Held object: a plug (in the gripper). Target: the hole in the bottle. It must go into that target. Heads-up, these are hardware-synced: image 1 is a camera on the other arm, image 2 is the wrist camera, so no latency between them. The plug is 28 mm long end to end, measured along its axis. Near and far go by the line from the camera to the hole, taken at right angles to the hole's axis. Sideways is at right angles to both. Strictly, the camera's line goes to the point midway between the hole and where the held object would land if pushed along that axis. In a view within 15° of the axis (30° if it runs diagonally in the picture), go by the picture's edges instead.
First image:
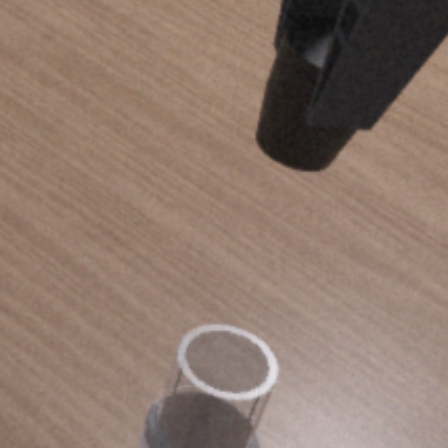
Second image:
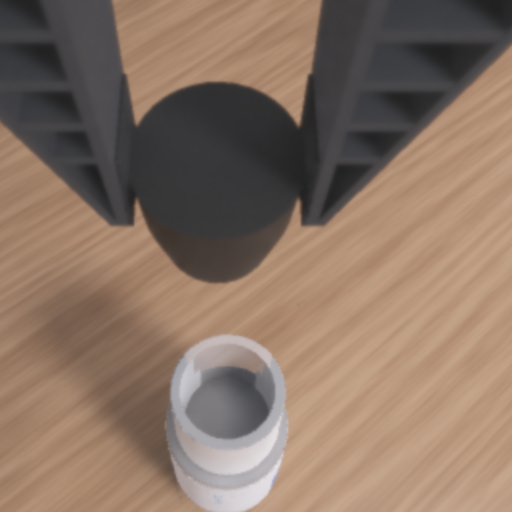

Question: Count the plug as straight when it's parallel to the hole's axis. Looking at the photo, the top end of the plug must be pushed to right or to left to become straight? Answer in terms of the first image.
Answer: left
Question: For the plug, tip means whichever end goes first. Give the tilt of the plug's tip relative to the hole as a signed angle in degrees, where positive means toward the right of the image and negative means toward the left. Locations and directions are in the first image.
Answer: -5.3°
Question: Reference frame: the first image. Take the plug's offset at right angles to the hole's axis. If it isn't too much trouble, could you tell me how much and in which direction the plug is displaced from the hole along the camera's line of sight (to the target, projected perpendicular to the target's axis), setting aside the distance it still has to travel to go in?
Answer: 3.7 mm toward the camera
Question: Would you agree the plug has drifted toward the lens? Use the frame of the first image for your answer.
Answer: Yes
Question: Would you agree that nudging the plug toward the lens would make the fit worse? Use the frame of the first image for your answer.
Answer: Yes
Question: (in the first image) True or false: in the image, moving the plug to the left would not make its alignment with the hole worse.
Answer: False
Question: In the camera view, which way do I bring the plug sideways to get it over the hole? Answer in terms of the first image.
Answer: To the right
